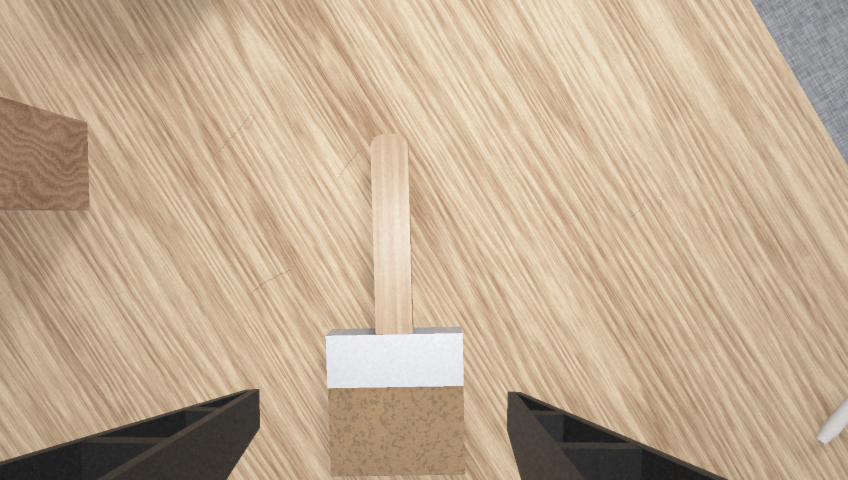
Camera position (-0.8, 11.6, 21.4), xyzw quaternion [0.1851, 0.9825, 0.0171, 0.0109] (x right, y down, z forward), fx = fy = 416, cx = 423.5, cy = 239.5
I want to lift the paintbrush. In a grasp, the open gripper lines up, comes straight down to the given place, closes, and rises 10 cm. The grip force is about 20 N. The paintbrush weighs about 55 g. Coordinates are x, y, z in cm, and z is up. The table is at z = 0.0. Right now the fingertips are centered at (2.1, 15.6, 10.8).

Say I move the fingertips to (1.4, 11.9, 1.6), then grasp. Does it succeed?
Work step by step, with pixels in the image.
Open fingertips: (323, 246) and (458, 247)
Their height above the table: 1.6 cm
Way in: clear.
Between the pads: nothing. They close 0.4 cm short of it.
Answer: No.
